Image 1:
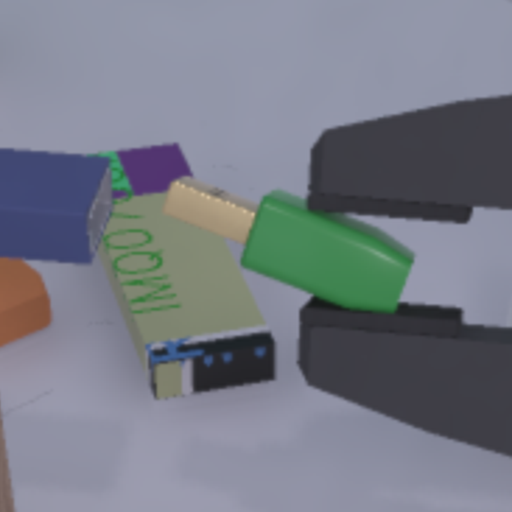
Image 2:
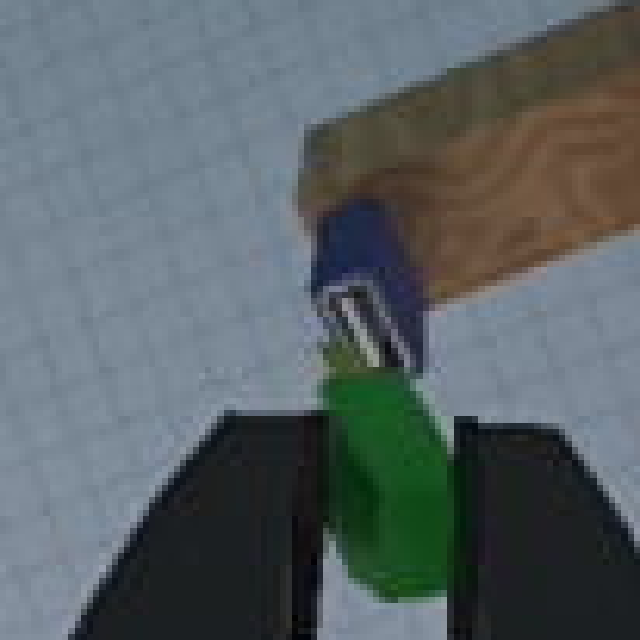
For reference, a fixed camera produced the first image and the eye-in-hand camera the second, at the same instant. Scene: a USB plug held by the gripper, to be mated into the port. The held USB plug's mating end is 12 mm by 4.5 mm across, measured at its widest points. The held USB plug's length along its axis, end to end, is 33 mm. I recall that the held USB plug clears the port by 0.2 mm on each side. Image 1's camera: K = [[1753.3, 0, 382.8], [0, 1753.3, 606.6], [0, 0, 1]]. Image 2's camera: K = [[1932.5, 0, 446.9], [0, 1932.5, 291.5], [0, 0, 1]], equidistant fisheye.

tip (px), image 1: (173, 193)
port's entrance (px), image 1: (100, 210)
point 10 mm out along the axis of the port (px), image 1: (172, 216)
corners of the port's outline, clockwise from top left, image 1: (108, 171), (110, 202), (91, 250), (88, 218)
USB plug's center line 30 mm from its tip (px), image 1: (381, 274)
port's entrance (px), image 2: (366, 332)
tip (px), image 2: (334, 388)
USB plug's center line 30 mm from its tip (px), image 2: (406, 527)
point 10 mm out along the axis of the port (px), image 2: (363, 373)
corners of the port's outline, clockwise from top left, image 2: (324, 295), (363, 280), (408, 368), (369, 383)
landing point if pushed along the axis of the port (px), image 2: (338, 345)
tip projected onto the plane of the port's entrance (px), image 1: (97, 187)

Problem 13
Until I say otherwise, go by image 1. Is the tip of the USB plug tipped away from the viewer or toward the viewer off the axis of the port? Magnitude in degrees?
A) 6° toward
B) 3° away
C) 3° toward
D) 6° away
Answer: C

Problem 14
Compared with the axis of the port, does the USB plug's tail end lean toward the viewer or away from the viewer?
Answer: away

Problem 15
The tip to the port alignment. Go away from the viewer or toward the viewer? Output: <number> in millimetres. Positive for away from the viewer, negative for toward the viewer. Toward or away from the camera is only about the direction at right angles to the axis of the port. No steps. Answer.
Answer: 2

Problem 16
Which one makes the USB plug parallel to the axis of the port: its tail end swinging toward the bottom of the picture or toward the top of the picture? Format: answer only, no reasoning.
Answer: up

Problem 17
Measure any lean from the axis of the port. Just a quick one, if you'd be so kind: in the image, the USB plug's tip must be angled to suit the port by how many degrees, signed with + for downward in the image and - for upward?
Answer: +16°

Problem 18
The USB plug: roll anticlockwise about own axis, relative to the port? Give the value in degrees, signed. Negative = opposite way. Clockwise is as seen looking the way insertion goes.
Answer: -27

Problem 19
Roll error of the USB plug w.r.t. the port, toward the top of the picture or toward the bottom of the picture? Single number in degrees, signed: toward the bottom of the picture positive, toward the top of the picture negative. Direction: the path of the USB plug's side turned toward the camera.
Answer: -27
